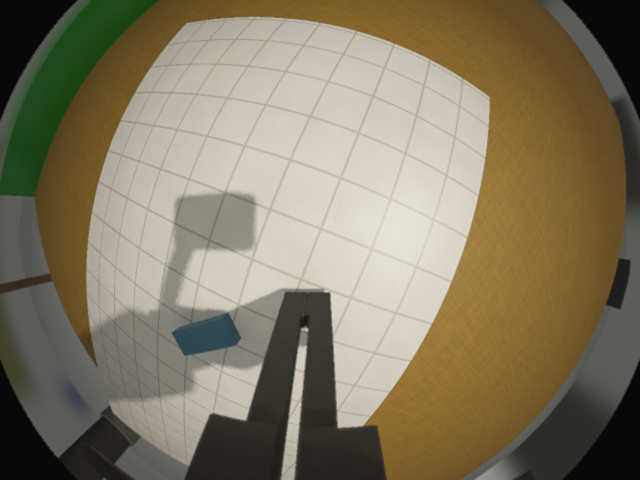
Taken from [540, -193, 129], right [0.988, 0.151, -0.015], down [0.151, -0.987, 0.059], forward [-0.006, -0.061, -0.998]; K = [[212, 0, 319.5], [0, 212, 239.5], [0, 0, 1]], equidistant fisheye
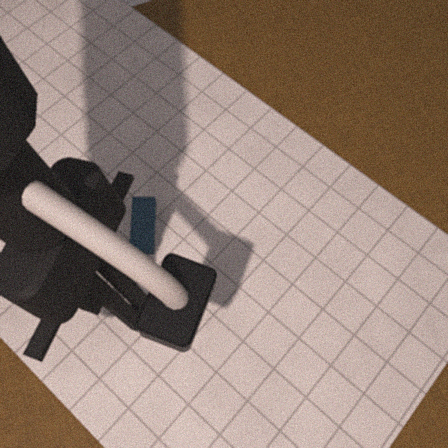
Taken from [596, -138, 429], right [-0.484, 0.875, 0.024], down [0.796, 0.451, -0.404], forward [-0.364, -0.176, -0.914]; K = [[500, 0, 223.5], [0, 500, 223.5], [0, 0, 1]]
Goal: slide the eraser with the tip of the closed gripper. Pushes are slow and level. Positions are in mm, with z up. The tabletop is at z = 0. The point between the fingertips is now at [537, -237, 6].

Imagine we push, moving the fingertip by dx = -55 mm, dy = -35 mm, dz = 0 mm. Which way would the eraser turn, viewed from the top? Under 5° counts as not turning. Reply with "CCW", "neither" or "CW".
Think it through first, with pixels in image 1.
The push goes from [308, 299] to [223, 329].
In image 1, it goes mostly left.
The center of mass is at [204, 336].
The push's line passes through the center of mass.
Pushing left, through the center of mass, slides it with almost no turn.
Answer: neither

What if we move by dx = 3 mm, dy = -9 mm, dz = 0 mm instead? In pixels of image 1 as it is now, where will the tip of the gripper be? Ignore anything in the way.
[310, 312]

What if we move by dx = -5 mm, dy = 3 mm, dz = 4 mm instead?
[300, 295]

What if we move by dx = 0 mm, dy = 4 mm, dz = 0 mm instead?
[309, 292]

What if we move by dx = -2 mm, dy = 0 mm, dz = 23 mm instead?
[301, 312]
